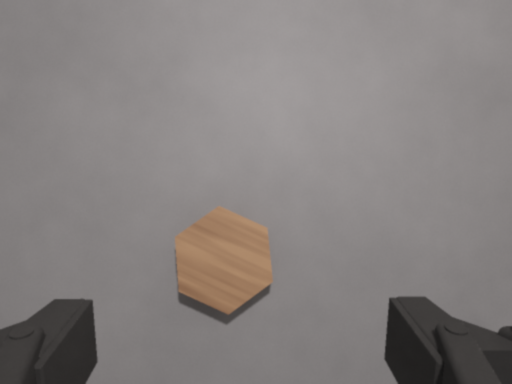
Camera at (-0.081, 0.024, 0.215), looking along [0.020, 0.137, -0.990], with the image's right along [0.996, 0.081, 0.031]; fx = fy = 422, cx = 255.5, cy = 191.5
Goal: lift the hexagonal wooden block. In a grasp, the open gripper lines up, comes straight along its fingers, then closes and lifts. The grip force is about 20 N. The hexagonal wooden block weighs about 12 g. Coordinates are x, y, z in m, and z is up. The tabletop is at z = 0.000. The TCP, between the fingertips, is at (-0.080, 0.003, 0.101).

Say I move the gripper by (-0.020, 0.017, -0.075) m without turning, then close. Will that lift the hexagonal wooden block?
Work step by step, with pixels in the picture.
Open fingertips: (113, 255) and (286, 255)
Their height above the table: 0.026 m
Way in: clear.
Between the pads: nothing. They close 0.012 m short of it.
Answer: No.
